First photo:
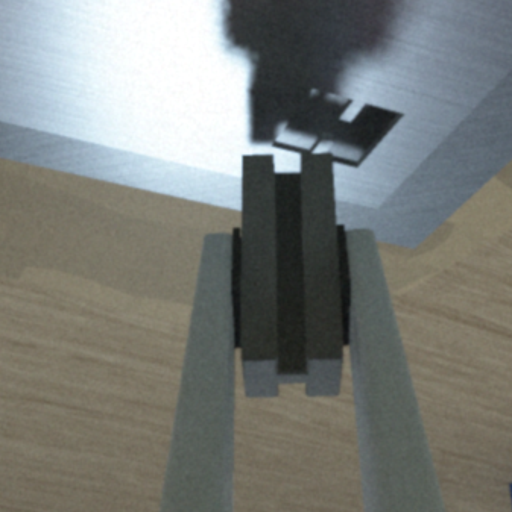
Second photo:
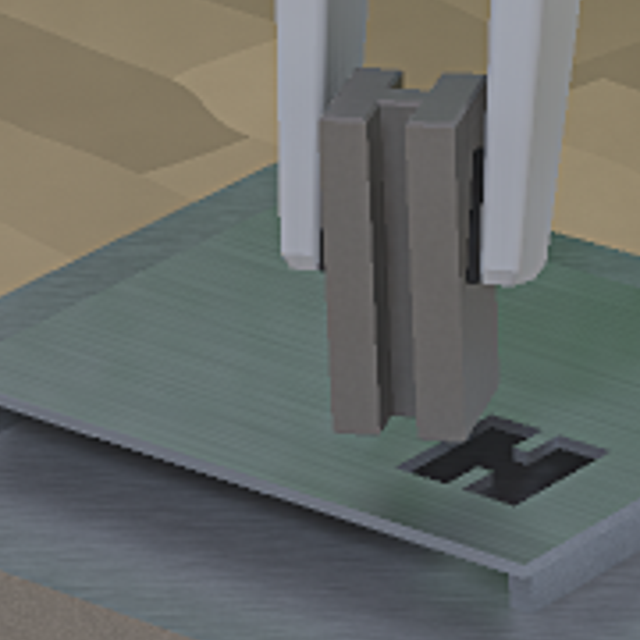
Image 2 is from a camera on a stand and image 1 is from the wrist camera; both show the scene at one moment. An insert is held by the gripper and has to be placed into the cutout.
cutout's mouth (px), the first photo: [336, 130]
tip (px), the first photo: [287, 177]
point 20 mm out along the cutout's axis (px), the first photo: [342, 233]
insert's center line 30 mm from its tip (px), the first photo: [291, 341]
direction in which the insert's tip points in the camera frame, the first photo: [-0.01, -0.86, 0.51]
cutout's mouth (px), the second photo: [502, 459]
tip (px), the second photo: [416, 411]
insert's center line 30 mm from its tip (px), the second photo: [406, 149]
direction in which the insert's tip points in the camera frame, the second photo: [0.06, 0.89, 0.46]
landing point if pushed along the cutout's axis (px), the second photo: [418, 468]
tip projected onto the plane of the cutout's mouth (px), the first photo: [286, 145]
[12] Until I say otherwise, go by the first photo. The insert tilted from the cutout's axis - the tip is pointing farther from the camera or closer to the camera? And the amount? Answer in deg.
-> 0°
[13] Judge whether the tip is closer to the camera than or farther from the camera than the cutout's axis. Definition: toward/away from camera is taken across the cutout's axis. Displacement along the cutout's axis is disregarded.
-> farther
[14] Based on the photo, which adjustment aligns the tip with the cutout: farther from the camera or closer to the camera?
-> closer
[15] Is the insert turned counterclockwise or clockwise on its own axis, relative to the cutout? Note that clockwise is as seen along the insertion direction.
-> counterclockwise
